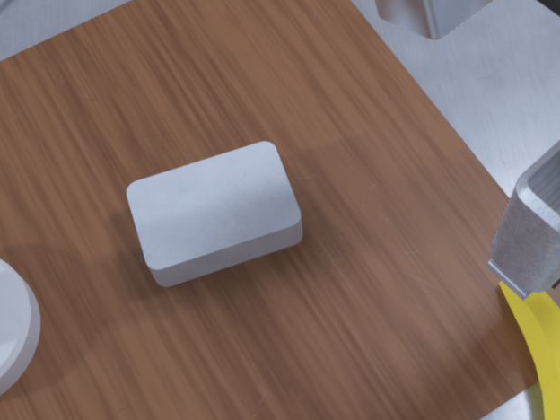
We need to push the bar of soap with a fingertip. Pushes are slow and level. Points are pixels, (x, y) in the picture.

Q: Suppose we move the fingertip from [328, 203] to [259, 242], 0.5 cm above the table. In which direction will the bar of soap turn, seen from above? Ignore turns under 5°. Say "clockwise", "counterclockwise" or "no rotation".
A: clockwise
